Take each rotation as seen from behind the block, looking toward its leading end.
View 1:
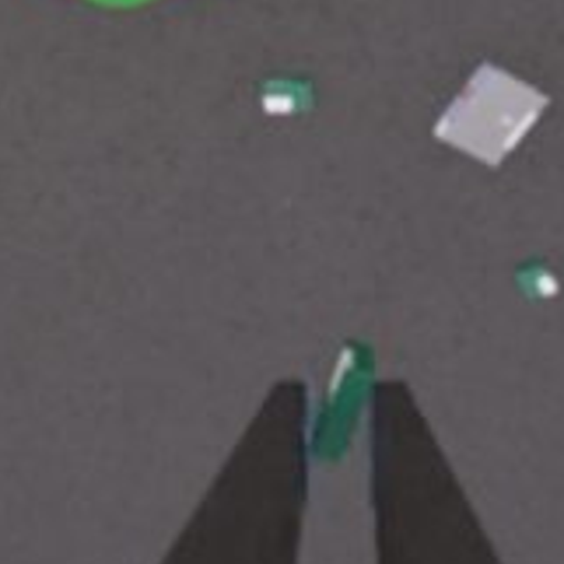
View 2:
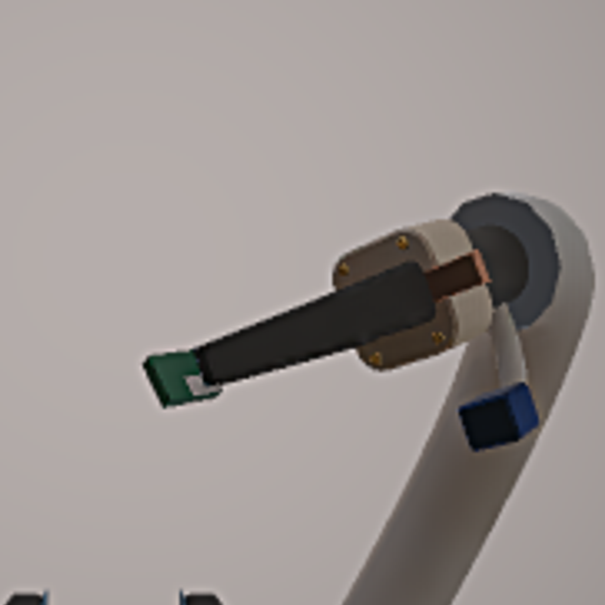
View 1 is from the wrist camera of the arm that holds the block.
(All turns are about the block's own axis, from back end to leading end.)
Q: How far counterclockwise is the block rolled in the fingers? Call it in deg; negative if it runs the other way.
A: -20

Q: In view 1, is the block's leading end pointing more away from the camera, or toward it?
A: away

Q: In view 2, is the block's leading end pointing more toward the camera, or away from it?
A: toward

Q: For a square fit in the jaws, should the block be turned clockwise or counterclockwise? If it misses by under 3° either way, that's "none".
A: counterclockwise
